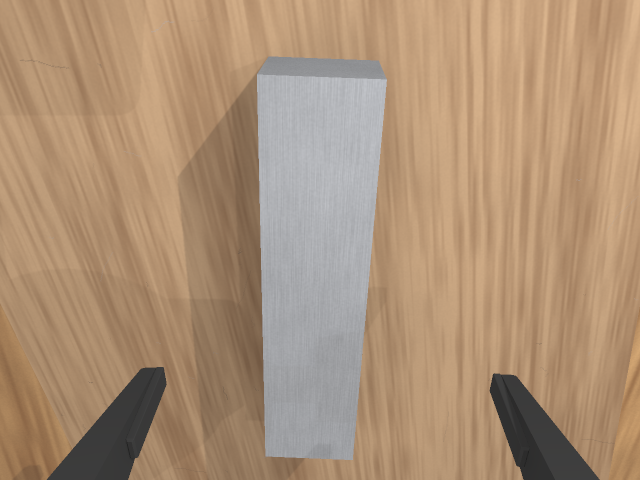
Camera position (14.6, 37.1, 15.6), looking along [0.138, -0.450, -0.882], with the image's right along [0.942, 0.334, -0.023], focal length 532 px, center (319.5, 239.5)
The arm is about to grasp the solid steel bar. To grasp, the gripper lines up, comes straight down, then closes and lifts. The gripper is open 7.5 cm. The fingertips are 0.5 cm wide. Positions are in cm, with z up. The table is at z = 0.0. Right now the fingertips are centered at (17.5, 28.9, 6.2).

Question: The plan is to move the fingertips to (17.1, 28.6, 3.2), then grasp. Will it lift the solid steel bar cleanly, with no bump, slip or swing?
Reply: No.

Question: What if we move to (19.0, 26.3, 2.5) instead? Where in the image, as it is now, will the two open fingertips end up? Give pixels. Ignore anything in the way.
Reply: (228, 366) and (463, 371)

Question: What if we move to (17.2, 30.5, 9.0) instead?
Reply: (126, 418) and (565, 428)

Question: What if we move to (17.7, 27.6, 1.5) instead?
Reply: (206, 303) and (439, 307)

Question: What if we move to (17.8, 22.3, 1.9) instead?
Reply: (172, 425) and (380, 429)
